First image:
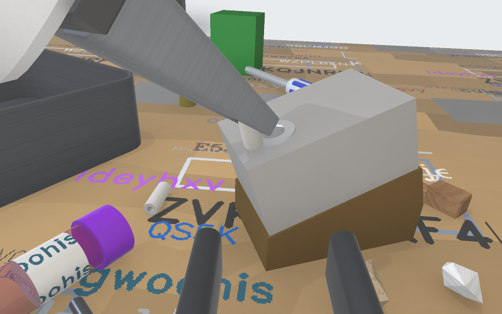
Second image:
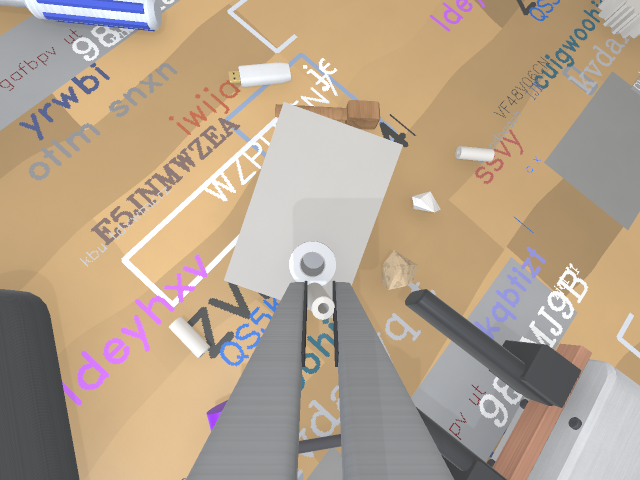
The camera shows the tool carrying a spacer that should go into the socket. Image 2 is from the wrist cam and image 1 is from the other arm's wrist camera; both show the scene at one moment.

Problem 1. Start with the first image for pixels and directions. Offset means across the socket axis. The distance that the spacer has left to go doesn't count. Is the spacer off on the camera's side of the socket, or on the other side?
the camera's side
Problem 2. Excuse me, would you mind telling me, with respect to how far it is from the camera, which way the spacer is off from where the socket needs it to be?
Too near the camera
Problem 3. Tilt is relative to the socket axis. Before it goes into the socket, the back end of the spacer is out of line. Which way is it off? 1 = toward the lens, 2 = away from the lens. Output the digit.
1
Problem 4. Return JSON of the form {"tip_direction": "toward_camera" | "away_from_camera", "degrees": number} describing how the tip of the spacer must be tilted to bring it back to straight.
{"tip_direction": "toward_camera", "degrees": 8}
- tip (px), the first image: (253, 143)
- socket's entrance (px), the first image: (272, 131)
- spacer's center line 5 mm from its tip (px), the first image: (251, 134)
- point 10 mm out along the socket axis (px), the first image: (267, 111)
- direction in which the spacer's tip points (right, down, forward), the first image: [0.18, 0.75, 0.64]
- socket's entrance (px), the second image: (312, 264)
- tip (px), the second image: (314, 292)
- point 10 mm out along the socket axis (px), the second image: (312, 268)
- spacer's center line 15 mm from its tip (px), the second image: (319, 302)
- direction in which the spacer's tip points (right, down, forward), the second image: [-0.15, -0.08, 0.98]
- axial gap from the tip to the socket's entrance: 1 mm
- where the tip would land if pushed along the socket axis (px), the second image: (314, 291)
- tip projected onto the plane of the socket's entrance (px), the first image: (254, 145)
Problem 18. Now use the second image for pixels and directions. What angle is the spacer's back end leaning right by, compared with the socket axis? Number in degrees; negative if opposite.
+9
